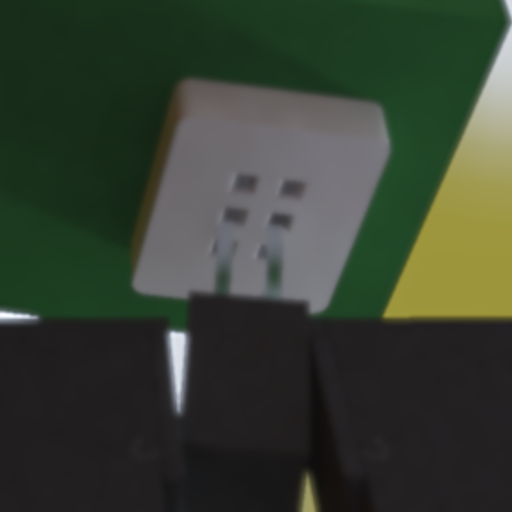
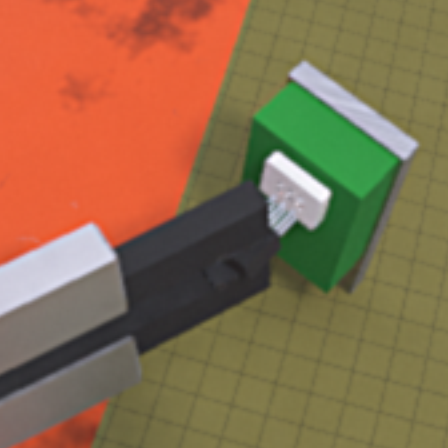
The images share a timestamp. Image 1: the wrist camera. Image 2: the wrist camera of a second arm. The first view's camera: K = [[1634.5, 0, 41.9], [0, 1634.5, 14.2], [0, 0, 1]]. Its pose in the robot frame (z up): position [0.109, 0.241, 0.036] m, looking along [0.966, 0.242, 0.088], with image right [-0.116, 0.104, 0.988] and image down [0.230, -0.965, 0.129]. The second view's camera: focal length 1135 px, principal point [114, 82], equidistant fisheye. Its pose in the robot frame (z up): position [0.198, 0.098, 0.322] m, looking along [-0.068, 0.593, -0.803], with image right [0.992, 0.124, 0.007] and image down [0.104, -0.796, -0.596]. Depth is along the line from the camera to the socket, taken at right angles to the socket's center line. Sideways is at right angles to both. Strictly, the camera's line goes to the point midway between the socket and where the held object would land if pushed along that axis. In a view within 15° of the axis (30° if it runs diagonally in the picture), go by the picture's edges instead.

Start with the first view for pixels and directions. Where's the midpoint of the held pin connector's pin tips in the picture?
[247, 263]

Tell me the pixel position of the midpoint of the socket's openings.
[256, 220]

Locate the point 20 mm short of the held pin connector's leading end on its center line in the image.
[238, 490]

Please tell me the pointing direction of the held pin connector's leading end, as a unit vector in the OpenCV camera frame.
[0.13, -0.60, 0.79]

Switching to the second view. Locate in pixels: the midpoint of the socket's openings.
[290, 195]

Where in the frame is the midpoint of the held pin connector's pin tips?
[285, 207]

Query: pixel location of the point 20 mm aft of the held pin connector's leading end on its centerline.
[234, 258]

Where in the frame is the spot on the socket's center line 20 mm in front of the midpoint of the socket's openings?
[241, 243]

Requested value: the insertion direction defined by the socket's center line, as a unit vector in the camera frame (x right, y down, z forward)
[0.70, -0.57, 0.43]

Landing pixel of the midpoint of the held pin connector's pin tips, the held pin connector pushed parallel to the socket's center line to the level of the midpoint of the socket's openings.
[293, 199]

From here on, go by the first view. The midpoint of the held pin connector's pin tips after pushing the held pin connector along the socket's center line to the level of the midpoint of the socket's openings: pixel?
[244, 230]

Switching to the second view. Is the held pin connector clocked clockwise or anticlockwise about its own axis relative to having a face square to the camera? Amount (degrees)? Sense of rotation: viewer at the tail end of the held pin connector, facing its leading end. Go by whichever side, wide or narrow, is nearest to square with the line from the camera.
Can't tell exactly from this view: somewhere between 8.0° clockwise and 34.0° anticlockwise. I'd look again from closer, or from another side.

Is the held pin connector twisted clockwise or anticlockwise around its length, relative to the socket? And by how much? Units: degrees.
anticlockwise, 10.0°

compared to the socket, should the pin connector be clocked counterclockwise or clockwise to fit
clockwise

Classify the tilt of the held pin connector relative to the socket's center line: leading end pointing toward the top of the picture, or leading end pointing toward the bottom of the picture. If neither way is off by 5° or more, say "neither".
neither

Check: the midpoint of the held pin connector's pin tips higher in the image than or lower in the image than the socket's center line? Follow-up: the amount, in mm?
lower, 1 mm

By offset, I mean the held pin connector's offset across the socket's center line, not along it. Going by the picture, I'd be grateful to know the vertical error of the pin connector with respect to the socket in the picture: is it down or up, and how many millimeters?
Down, 1 mm

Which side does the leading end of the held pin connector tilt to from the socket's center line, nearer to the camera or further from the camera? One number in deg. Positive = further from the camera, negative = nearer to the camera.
-6.9

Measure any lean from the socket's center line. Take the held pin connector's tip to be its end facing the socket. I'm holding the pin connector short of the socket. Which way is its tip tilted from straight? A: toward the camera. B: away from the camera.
A
